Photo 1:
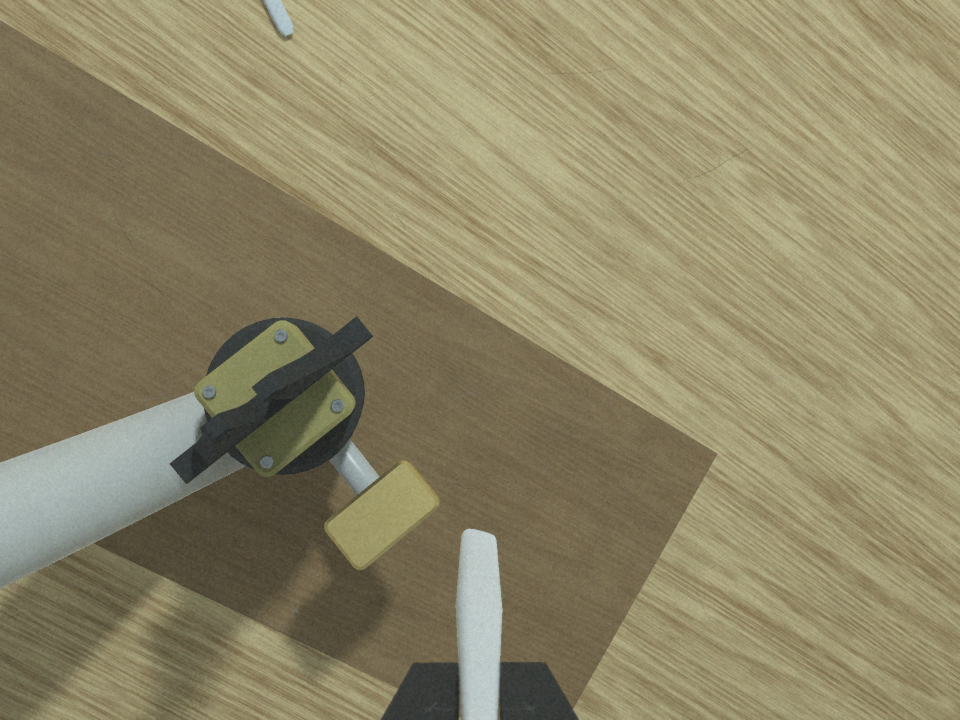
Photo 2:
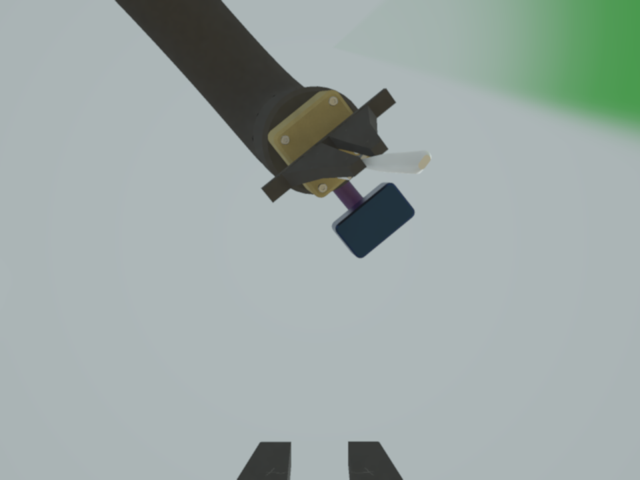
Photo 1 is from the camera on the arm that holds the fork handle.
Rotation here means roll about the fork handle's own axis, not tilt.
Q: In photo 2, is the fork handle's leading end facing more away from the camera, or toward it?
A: Toward
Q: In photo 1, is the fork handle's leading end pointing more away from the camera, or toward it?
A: Away
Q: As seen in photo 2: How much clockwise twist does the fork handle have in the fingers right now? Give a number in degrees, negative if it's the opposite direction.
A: -15
